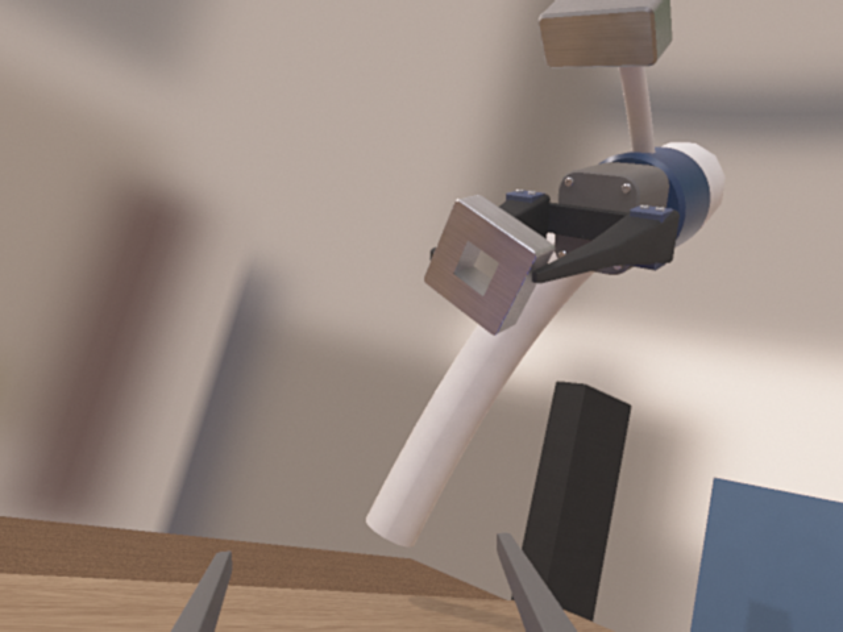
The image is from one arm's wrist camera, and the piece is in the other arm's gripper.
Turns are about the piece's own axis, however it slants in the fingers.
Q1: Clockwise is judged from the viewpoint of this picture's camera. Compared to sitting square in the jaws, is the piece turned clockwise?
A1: yes

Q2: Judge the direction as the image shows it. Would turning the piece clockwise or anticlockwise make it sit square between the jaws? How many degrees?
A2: 23.6° anticlockwise

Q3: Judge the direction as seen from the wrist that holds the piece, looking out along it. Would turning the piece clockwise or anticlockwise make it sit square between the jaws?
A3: clockwise
